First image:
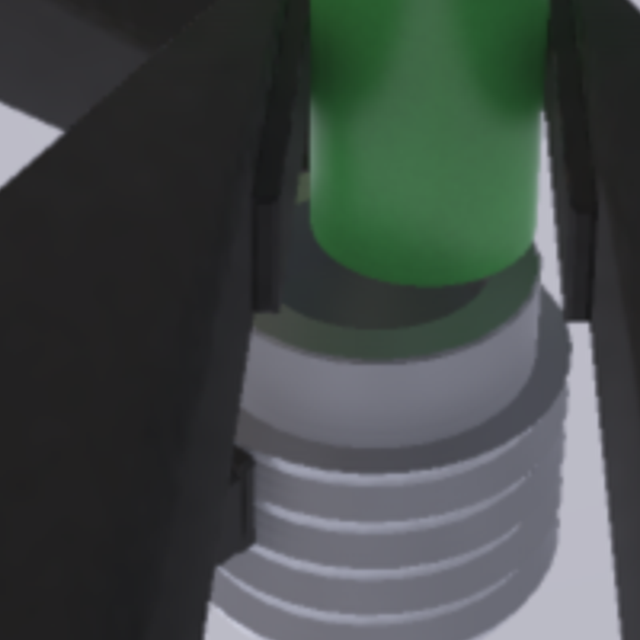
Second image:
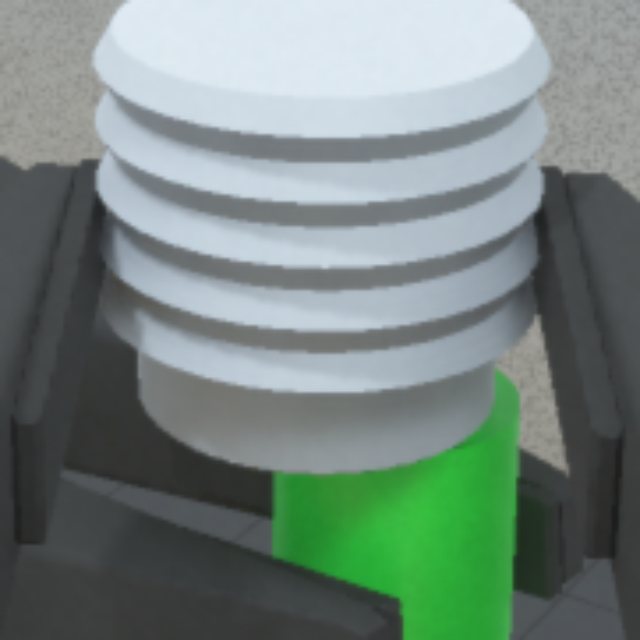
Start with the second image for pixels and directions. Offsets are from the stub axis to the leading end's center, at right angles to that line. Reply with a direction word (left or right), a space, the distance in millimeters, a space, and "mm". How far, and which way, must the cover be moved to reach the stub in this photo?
right 6 mm
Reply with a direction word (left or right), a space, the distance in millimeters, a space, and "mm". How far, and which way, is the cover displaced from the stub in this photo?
left 6 mm
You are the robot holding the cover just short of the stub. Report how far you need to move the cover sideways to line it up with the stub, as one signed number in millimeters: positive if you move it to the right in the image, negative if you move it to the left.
+6 mm
